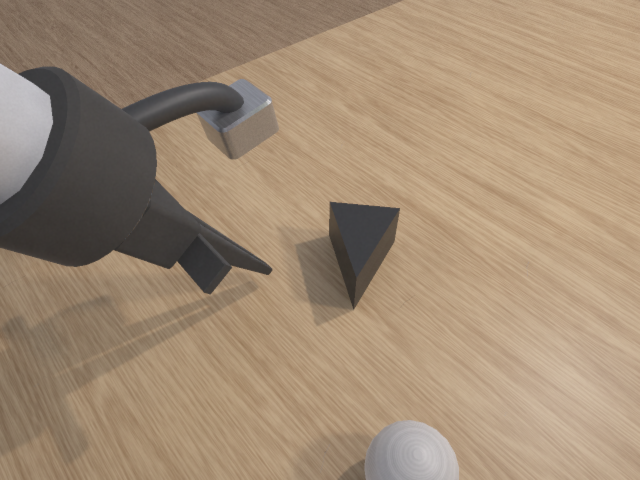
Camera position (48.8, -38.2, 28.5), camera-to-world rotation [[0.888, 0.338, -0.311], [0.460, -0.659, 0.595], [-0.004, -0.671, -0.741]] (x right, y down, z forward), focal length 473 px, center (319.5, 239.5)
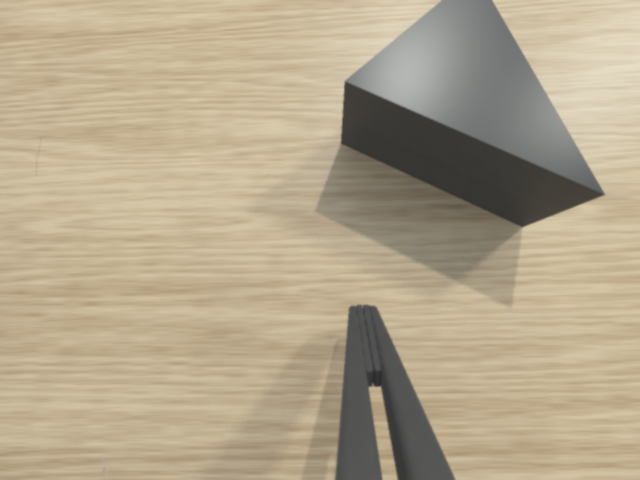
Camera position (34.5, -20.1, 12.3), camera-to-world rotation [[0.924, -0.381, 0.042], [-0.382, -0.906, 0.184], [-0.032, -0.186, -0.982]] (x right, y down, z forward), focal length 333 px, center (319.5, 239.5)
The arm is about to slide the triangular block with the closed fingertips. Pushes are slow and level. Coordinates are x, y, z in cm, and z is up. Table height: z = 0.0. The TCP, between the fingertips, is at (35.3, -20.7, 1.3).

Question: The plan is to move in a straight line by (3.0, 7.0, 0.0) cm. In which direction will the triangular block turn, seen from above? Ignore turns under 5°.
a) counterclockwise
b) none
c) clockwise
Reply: c
